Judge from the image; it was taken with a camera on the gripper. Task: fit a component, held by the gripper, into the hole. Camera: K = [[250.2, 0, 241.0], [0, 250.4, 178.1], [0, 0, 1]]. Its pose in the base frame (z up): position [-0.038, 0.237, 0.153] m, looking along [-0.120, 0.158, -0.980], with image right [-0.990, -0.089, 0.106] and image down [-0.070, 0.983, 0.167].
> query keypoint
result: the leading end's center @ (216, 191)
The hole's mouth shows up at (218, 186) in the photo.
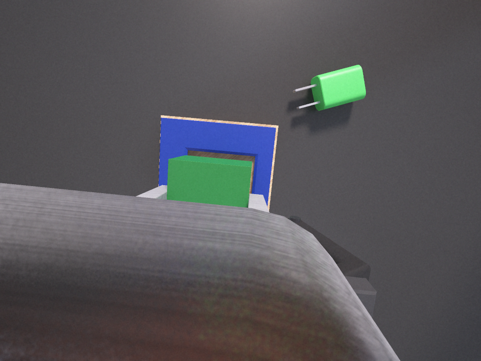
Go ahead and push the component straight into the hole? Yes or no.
Yes. It's lined up and straight, so slide it straight in.
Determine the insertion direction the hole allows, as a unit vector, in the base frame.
[-0.16, 0.00, -0.99]
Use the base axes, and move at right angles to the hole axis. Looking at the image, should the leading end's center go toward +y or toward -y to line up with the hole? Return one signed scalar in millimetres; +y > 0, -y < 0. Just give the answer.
-1.1
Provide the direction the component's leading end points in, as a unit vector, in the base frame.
[-0.16, 0.00, -0.99]
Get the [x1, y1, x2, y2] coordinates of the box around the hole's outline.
[183, 150, 255, 222]
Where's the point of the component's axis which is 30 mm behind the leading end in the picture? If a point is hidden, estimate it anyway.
(208, 201)
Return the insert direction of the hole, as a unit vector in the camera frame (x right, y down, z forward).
[0.05, -0.15, 0.99]
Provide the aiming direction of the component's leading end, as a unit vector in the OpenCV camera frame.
[0.05, -0.15, 0.99]
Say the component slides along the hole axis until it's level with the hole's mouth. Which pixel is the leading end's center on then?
(218, 188)
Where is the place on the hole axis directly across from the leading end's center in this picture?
(216, 189)
